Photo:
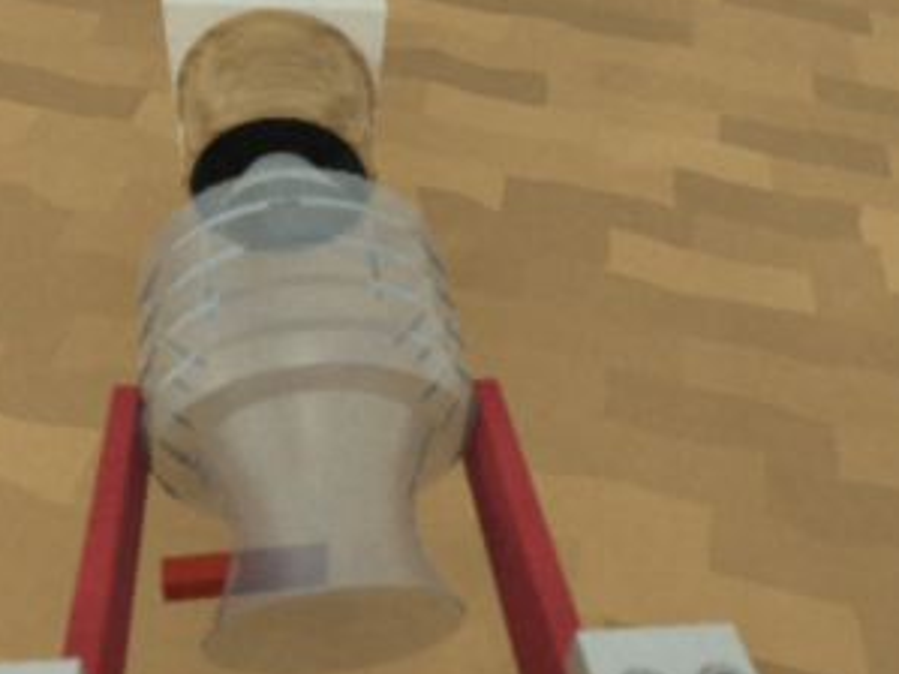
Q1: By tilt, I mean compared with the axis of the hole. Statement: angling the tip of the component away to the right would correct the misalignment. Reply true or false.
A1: true
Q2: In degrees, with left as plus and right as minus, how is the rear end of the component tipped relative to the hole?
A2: -3°
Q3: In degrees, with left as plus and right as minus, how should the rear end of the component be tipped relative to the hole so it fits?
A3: +3°
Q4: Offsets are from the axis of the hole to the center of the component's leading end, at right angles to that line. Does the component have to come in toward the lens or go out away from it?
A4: out
